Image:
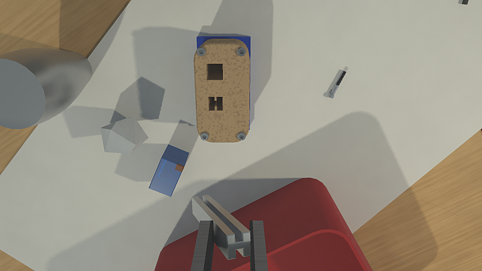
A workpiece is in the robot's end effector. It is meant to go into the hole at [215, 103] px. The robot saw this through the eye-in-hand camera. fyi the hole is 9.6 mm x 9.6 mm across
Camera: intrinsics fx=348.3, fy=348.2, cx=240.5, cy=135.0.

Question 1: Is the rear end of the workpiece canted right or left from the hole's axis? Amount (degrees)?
14° right

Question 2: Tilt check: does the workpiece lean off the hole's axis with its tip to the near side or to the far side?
far side

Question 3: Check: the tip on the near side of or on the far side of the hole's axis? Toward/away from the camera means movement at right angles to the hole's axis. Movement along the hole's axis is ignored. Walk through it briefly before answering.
Tip at (200, 204), hole at (215, 103)
Gap along the axis ≈ 82.5 mm
Pushed straight in, it lands at (212, 142)
Its miss has a component of 38.3 px to the far side
Scale that way ≈ 1.34 px/mm
Offset = 38.3 / 1.34 = 28.6 mm
=> far side
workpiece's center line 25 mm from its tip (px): (213, 217)
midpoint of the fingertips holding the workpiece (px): (231, 232)
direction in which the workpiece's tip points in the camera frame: [-0.33, -0.05, 0.94]
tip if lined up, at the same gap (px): (203, 150)
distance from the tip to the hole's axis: 28.9 mm
